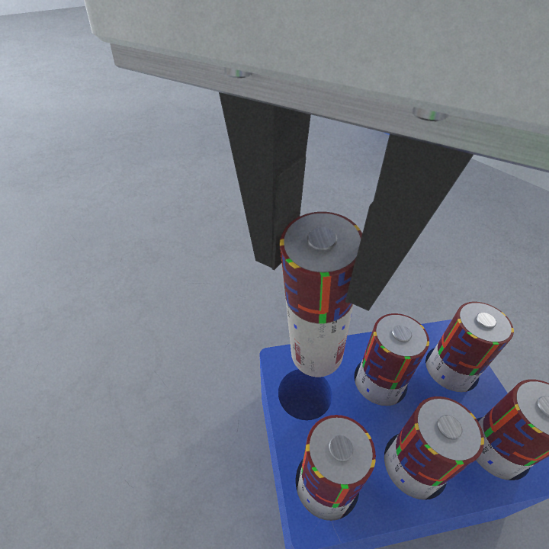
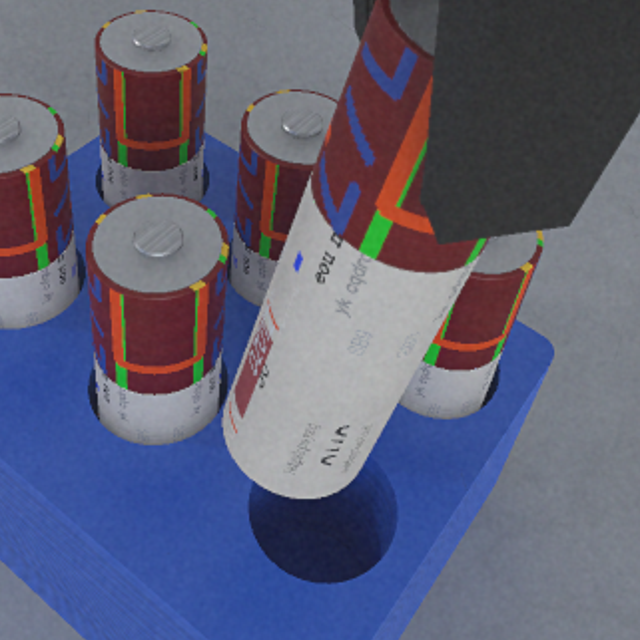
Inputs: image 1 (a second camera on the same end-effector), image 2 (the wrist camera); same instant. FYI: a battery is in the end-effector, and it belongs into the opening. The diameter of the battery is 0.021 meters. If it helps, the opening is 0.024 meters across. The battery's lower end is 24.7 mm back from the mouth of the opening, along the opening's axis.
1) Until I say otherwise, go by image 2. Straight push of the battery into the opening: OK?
Not yet. Tilt the battery's top 9° left and 4° closer to the camera, pivoting on its tip. Shift the battery 6.4 mm right and 2.6 mm farther from the camera. Then slide it straight in.
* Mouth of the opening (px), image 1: [305, 393]
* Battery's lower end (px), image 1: [317, 351]
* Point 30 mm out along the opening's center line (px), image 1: [310, 357]
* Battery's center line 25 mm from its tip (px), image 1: [318, 323]
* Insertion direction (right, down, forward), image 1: [-0.01, 0.70, 0.71]
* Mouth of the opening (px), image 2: [323, 506]
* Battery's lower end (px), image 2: [295, 429]
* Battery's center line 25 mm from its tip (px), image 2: [347, 317]
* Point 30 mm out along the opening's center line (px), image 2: [347, 402]
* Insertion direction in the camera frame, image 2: [-0.12, 0.76, 0.64]
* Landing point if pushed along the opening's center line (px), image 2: [281, 513]
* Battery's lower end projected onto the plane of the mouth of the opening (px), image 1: [312, 380]

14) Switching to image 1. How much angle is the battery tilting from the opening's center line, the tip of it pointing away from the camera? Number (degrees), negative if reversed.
10

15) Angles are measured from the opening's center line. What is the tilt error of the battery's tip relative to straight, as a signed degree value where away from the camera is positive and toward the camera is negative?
+10°

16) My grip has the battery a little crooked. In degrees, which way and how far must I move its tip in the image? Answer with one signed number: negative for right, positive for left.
3°

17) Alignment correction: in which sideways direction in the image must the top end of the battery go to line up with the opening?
Right
